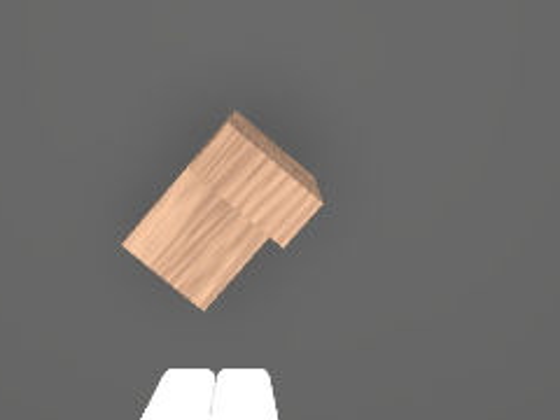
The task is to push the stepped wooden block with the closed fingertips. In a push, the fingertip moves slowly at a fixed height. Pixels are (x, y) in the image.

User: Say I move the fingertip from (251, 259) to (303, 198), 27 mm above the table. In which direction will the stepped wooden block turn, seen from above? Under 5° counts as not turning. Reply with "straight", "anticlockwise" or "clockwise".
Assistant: anticlockwise
